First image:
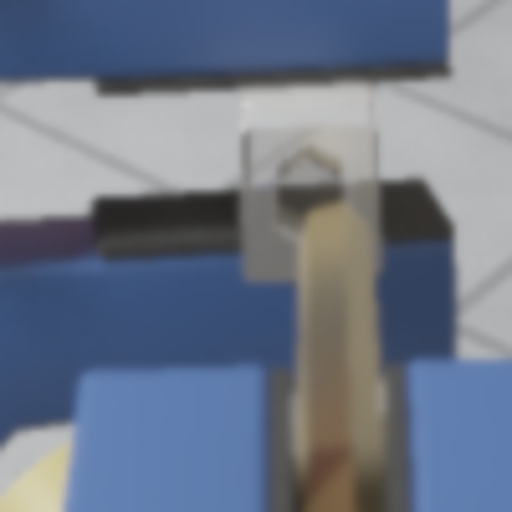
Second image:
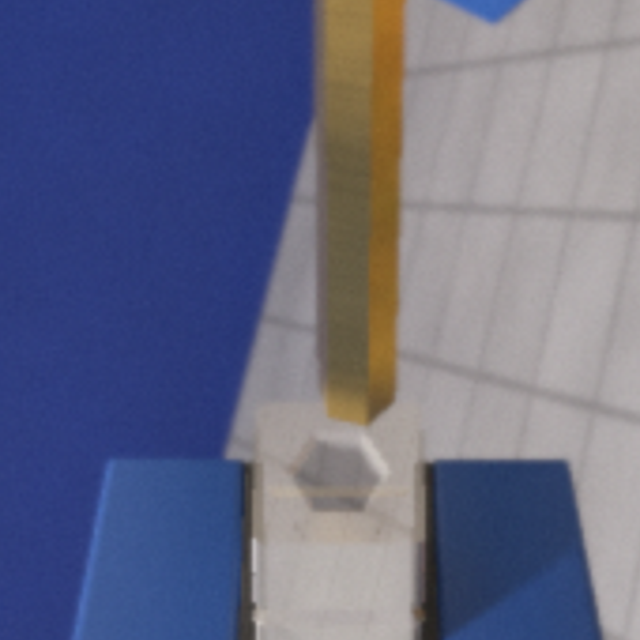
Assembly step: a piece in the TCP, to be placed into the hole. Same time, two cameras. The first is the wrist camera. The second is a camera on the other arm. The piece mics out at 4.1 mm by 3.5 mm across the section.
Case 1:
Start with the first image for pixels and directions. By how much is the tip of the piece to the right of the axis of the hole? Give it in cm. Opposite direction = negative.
0.14

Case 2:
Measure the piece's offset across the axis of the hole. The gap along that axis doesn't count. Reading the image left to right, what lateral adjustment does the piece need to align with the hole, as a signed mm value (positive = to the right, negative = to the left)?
-1.4 mm

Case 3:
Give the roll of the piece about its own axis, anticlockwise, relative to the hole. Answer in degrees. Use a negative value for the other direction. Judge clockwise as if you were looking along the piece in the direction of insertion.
-15

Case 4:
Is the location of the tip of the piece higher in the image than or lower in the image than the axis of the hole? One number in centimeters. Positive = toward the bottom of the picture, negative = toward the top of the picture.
0.09

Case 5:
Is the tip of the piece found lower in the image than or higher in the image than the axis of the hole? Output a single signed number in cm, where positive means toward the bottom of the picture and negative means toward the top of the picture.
0.09
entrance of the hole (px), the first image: (310, 202)
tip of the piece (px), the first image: (335, 236)
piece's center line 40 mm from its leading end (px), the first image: (340, 462)
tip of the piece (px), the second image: (356, 395)
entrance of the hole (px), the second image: (338, 471)
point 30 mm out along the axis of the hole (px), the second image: (338, 65)
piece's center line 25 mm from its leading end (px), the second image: (359, 50)
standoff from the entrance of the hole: 0.45 cm
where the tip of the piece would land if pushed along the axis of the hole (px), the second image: (356, 447)
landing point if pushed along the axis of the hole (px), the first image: (334, 217)
